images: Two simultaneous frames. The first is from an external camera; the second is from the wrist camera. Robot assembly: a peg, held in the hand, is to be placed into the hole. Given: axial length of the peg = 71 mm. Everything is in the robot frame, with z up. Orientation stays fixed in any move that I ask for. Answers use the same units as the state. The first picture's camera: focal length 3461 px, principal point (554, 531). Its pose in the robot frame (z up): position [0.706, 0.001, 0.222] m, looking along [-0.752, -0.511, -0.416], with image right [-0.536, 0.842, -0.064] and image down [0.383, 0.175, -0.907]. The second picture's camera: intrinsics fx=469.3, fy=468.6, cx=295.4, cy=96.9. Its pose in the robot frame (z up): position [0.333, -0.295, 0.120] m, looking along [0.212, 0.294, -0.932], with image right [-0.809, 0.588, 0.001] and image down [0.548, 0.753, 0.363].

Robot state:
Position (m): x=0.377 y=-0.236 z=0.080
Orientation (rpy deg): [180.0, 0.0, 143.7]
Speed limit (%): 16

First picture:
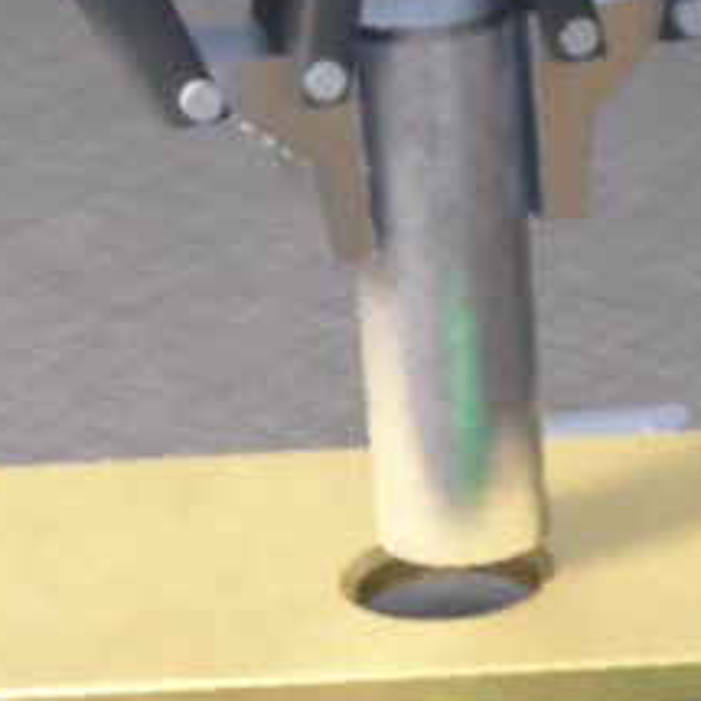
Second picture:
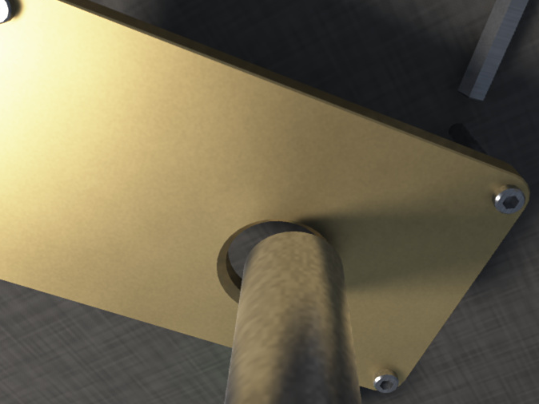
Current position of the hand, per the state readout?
x=0.377 y=-0.236 z=0.080
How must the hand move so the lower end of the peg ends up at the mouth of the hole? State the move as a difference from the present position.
x=0.005 y=0.000 z=-0.003
